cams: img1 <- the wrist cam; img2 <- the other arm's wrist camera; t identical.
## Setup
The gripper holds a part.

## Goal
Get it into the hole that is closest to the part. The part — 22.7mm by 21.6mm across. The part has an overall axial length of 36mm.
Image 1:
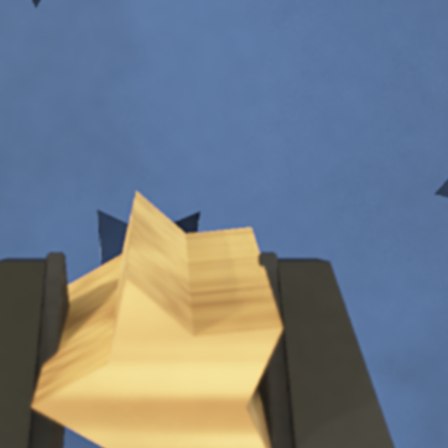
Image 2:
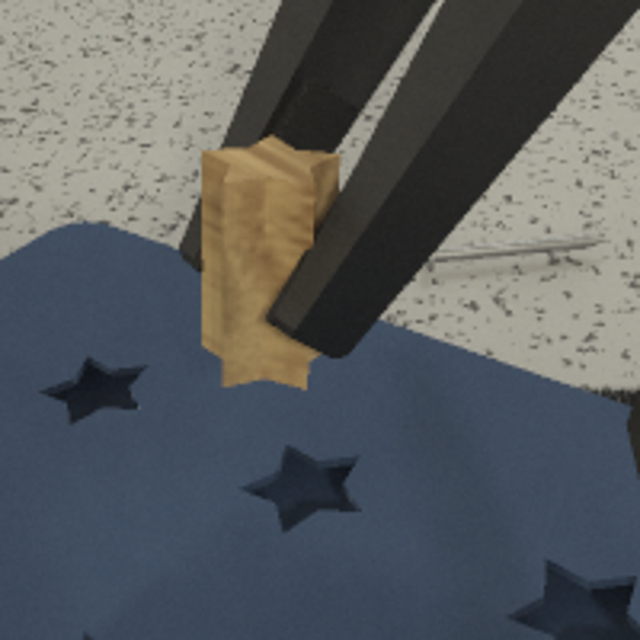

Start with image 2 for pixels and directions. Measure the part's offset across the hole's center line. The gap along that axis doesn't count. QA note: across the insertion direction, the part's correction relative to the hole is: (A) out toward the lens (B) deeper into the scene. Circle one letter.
A
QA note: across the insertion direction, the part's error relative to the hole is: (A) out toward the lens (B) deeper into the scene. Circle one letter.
B
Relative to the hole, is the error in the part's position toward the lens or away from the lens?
Away from the lens
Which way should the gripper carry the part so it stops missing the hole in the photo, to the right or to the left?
It should carry it to the right.
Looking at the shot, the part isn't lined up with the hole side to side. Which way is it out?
Left
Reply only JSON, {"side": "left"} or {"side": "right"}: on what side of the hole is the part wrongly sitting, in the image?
{"side": "left"}
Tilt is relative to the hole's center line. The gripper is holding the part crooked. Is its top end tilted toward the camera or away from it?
away
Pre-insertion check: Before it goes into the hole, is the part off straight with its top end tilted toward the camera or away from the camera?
Its top end is tilted 5° away from the camera.
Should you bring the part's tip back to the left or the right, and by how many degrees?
The right, 6°
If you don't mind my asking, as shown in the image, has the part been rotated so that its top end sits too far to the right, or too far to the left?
Its top end sits 6° too far to the right.
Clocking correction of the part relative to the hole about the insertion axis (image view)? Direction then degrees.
CCW 17 deg
